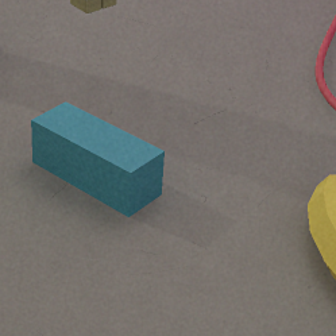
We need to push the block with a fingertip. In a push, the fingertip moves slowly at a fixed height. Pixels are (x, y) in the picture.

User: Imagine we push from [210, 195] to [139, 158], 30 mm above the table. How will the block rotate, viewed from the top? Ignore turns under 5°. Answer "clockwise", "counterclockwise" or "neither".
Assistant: neither
